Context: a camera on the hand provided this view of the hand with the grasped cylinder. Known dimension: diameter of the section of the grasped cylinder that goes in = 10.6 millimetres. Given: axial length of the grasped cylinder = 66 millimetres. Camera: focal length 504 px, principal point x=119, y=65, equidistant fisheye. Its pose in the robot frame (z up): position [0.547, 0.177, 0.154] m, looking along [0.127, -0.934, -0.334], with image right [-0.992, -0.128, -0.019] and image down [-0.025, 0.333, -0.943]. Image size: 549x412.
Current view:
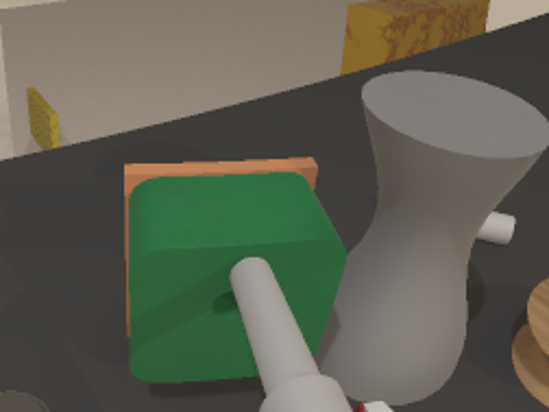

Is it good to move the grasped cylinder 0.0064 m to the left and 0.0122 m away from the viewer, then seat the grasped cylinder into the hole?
Not yet. Tilt the grasped cylinder's tail end 3° to the left and 12° away from the viewer, pivoting on its tip. Then make that move, and slide it straight in.

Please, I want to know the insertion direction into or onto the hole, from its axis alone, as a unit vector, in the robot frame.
[0.12, -0.99, 0.00]

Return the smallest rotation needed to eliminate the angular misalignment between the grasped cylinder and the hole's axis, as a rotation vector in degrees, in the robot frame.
[-12, -1, 1]

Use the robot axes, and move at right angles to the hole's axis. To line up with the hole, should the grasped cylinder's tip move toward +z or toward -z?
-z

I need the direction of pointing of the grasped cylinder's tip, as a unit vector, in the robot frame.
[0.10, -0.97, -0.20]
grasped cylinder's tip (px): x=250, y=275
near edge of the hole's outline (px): x=228, y=291
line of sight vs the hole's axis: 48°
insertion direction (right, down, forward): [0.01, -0.33, 0.94]
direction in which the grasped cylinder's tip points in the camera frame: [0.03, -0.13, 0.99]
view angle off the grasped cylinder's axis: 34°
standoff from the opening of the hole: 0.0024 m
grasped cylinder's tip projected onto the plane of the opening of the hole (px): x=248, y=268
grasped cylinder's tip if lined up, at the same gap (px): x=234, y=311
